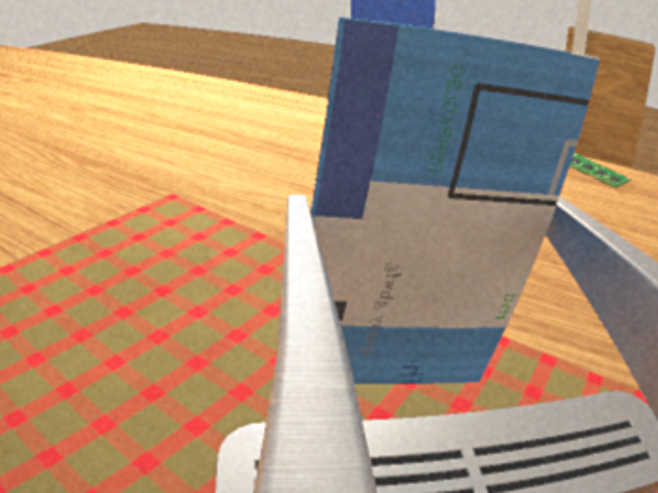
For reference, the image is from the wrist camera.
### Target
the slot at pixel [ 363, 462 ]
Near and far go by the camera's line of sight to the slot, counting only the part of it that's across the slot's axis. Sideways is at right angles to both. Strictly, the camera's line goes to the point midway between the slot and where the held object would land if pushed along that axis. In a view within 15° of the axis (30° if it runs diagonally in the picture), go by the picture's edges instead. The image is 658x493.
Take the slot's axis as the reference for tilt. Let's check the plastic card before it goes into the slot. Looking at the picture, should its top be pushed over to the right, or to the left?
Left
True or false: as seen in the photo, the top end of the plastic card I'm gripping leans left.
False
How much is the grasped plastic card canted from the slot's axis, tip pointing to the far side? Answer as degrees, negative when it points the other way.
+1
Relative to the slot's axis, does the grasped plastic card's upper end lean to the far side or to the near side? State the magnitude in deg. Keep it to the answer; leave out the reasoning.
near side, 1 degree
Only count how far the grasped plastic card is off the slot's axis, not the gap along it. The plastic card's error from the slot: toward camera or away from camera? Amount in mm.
Away from camera, 10.1 mm.
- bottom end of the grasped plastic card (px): (383, 383)
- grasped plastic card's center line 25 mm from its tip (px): (411, 308)
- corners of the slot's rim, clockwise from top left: (255, 460), (461, 449), (463, 457), (255, 469)
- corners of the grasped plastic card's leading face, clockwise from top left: (282, 379), (473, 380), (474, 383), (283, 381)
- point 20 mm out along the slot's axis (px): (377, 413)
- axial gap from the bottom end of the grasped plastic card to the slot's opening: 20.4 mm
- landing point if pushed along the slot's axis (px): (369, 434)
